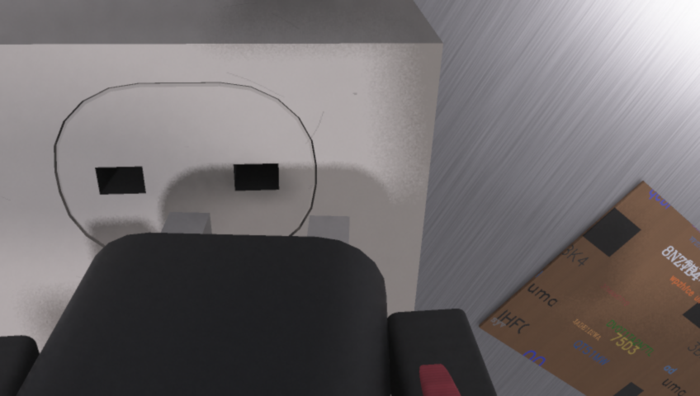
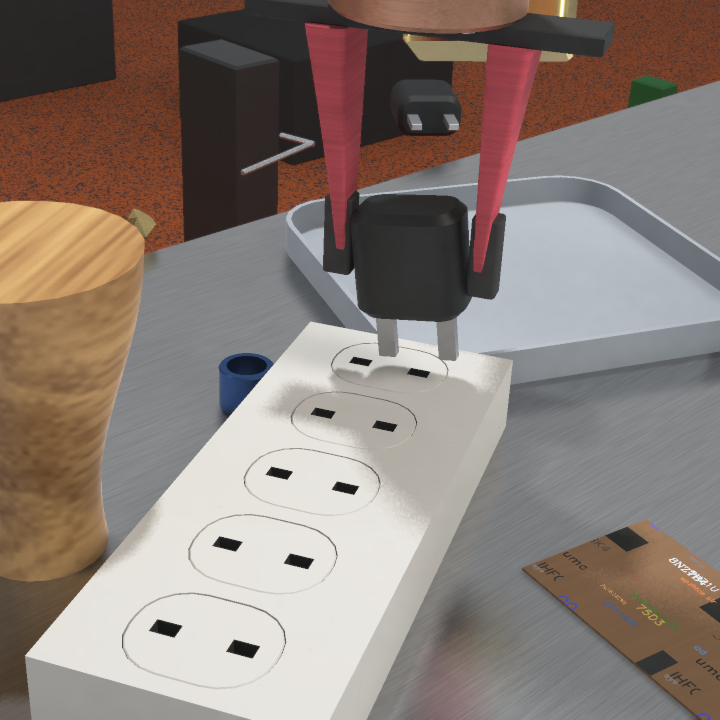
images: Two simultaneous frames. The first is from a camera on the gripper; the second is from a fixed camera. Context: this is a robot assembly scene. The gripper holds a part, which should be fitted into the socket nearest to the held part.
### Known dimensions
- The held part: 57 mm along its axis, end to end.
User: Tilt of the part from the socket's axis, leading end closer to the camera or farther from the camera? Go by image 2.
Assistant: closer
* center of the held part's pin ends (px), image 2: (418, 356)
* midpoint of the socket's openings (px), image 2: (389, 367)
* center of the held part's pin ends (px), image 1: (260, 223)
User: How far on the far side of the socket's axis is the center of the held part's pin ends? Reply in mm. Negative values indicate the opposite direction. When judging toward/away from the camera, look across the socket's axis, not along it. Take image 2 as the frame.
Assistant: -6.5
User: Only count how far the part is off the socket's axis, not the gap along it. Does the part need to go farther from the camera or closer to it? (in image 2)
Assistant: Farther from the camera, by 6.5 mm.
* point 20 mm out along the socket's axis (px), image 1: (177, 249)
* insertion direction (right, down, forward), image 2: [-0.04, 0.88, 0.47]
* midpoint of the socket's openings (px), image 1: (189, 178)
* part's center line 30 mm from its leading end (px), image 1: (229, 359)
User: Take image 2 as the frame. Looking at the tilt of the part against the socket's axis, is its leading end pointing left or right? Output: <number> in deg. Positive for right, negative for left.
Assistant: 7.3
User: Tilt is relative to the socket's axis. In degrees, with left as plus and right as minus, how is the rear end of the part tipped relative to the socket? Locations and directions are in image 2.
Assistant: +7.3°
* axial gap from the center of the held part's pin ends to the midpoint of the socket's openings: 8.5 mm
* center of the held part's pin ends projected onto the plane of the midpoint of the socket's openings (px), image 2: (417, 377)
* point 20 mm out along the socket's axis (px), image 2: (392, 317)
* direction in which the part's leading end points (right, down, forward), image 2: [0.09, 0.89, 0.44]
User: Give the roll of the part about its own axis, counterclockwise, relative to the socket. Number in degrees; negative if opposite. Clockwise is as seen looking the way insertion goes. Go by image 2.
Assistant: 1.0
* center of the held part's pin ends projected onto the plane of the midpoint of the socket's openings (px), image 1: (260, 195)
